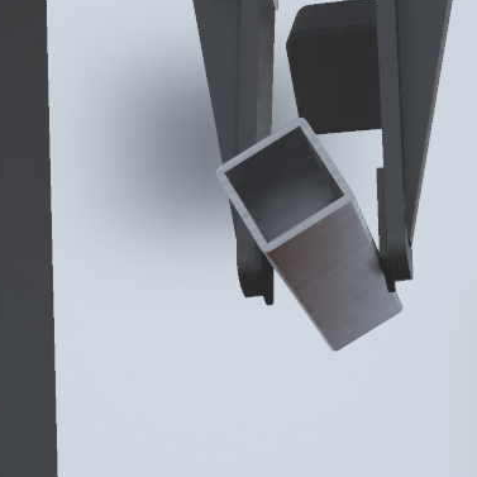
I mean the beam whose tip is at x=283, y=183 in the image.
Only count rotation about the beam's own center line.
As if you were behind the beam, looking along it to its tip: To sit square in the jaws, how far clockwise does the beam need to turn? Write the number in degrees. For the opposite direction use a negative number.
-27
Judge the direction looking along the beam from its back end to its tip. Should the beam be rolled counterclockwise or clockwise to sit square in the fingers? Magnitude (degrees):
counterclockwise, 27°
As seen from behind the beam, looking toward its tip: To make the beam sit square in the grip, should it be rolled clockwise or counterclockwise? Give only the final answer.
counterclockwise
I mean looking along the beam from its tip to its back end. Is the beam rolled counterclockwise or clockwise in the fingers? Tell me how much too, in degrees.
counterclockwise, 27°
